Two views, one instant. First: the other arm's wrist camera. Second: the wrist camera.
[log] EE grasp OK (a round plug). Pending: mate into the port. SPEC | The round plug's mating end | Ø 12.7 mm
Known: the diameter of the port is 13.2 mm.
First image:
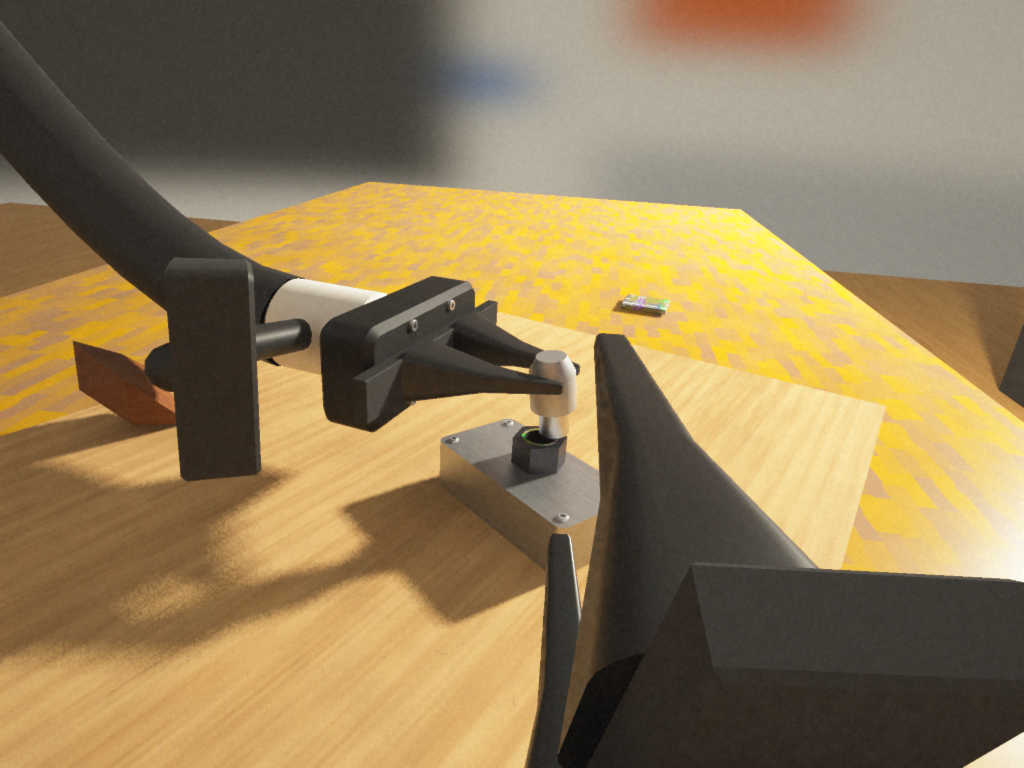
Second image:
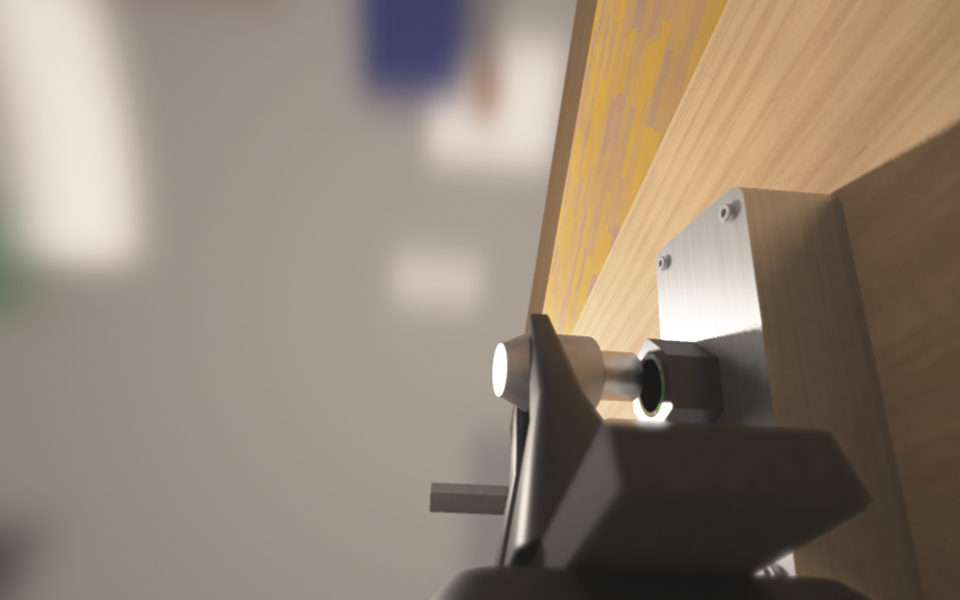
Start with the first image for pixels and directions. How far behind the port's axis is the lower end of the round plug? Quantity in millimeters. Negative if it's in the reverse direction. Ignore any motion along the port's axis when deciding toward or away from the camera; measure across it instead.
+1.9

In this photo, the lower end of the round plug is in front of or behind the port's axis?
Behind

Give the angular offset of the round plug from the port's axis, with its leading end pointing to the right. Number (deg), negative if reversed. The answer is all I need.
+7

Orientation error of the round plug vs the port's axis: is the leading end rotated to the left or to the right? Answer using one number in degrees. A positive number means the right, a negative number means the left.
+7

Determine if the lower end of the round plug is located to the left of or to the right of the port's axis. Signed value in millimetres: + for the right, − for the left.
+5.9

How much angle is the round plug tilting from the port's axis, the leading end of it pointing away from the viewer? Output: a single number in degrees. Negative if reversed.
+5

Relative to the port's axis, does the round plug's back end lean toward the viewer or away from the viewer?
Toward
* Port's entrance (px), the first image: (540, 437)
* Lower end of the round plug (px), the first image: (554, 434)
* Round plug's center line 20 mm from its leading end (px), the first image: (552, 393)
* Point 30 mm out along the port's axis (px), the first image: (546, 371)
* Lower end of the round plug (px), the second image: (636, 377)
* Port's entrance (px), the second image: (649, 385)
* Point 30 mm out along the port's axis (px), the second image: (529, 378)
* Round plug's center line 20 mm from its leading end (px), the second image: (564, 373)
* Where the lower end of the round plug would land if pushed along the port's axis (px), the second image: (639, 377)
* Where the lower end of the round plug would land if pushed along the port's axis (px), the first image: (554, 436)
